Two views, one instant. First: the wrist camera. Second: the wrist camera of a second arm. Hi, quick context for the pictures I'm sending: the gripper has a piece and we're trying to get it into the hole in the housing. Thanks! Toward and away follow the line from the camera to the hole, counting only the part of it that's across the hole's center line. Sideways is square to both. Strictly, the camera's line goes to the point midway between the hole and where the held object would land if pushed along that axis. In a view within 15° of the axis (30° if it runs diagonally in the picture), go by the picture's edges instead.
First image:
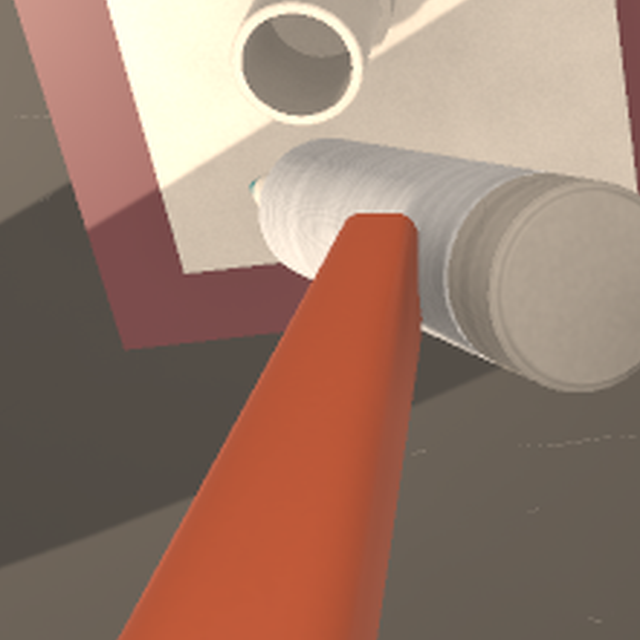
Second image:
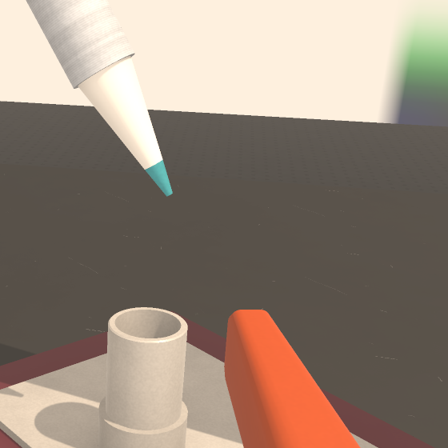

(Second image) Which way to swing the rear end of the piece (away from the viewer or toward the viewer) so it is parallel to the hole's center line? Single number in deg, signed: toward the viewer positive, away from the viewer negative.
+11.1
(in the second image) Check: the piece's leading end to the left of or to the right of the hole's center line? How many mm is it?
4.0 mm right
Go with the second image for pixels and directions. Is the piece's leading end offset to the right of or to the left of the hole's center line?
right
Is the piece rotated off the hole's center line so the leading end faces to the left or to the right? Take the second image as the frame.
right
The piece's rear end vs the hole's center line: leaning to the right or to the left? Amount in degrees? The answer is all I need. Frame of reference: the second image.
31.3° left
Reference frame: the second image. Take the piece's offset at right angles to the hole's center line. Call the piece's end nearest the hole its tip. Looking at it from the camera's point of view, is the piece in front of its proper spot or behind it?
behind
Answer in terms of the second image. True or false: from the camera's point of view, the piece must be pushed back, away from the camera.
False
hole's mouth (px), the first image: (297, 65)
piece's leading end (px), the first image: (255, 186)
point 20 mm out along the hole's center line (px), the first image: (278, 112)
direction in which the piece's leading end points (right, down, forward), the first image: [-0.44, -0.09, 0.89]
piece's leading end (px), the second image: (169, 194)
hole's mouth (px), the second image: (147, 323)
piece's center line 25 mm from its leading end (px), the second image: (125, 110)
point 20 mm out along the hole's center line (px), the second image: (151, 258)
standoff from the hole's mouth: 37.9 mm
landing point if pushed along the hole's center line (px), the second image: (161, 321)
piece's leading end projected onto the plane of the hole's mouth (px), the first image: (293, 88)
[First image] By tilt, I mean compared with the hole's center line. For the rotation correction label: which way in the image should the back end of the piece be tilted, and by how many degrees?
Left, 15.1°
